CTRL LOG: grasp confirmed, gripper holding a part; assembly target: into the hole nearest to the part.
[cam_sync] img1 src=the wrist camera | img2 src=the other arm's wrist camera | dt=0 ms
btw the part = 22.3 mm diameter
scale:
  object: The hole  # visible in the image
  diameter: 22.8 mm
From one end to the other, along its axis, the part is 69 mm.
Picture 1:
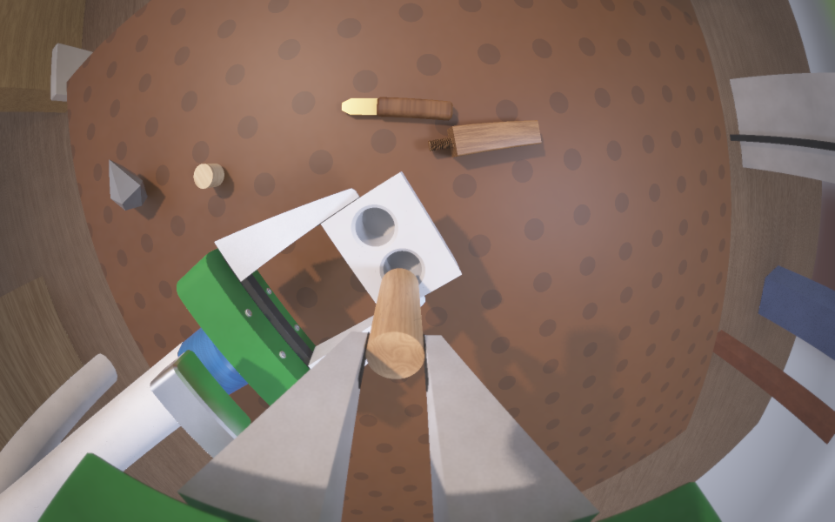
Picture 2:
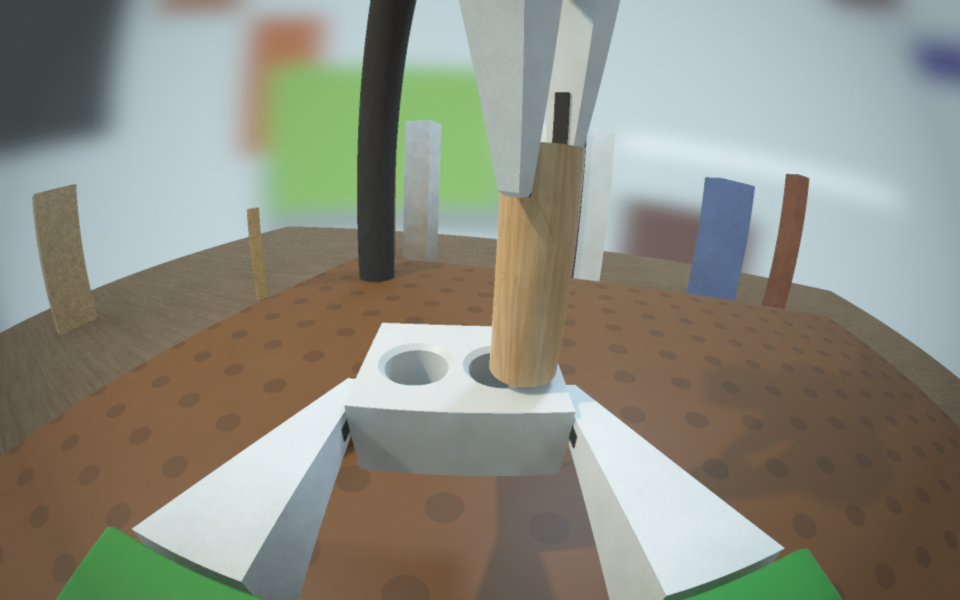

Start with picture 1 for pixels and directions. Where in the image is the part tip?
[399, 286]
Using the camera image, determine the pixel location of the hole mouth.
[402, 270]
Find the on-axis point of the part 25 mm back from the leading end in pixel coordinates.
[398, 305]
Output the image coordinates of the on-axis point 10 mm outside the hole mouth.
[401, 276]
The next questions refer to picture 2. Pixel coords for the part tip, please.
[522, 367]
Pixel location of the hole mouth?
[501, 364]
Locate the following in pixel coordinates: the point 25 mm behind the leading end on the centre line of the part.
[531, 297]
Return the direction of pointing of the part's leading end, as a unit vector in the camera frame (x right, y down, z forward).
[-0.04, 0.92, 0.40]
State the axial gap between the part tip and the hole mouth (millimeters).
3
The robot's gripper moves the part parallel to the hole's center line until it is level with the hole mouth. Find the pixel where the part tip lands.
[522, 374]
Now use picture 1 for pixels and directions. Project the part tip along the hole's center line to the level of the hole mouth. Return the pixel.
[399, 284]
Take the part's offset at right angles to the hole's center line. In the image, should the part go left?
No
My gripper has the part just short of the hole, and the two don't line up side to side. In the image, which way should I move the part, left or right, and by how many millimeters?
Right, 1 mm
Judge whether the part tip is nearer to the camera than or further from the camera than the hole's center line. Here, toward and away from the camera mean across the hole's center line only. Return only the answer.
Further
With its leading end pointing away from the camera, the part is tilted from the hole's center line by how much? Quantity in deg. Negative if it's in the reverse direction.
0
